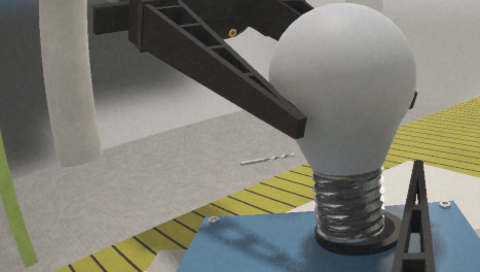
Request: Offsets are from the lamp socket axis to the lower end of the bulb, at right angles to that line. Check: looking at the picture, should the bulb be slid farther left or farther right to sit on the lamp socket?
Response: Farther right
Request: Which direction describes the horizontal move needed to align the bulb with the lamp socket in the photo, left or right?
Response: Right
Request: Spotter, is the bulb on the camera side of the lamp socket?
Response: Yes
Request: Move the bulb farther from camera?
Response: Yes
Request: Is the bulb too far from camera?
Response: No
